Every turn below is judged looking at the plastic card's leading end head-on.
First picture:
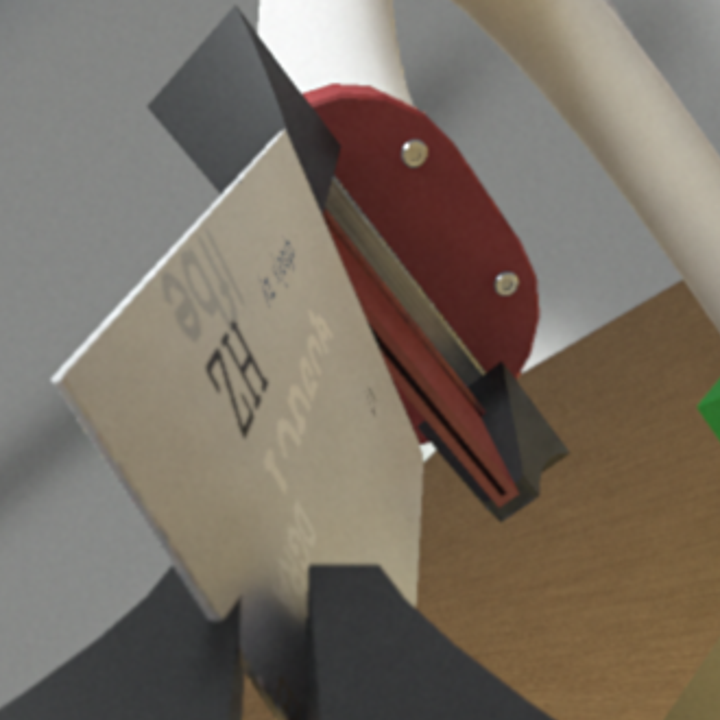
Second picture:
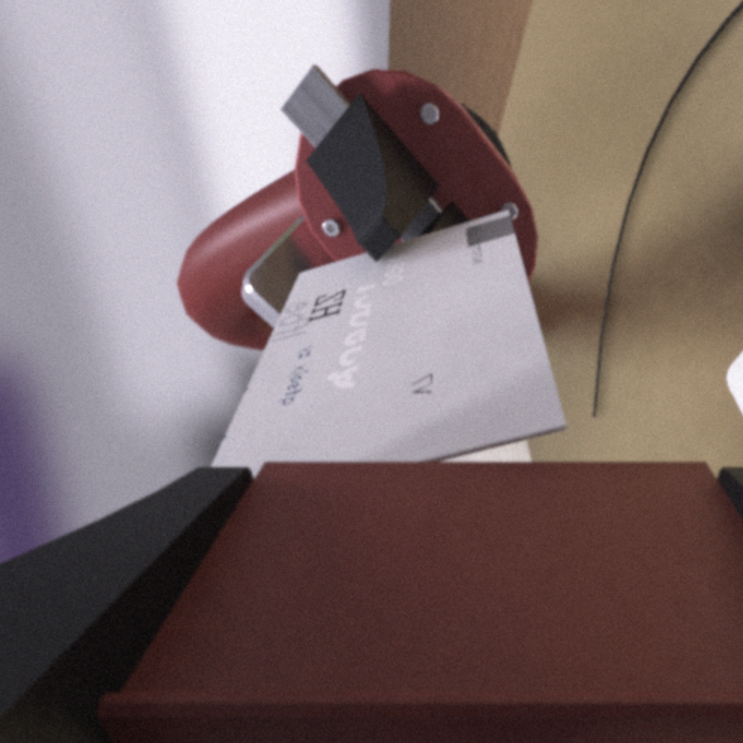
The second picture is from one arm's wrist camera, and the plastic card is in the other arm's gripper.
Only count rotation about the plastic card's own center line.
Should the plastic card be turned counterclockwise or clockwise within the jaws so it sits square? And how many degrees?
28° counterclockwise

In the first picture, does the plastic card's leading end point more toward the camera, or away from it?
away

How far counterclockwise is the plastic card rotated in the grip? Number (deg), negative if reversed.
-28
